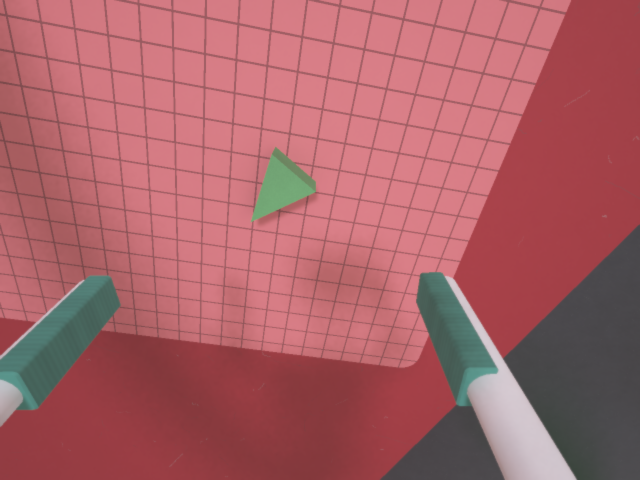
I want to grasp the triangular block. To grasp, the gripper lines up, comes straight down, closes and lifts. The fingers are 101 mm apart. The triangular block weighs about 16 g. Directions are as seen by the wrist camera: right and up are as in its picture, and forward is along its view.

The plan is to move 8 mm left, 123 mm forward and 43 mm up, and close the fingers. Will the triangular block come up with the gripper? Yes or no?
Yes

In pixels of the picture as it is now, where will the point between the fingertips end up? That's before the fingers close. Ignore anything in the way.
(283, 201)

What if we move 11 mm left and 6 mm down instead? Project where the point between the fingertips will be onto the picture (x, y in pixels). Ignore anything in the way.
(234, 307)

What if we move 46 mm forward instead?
(282, 275)
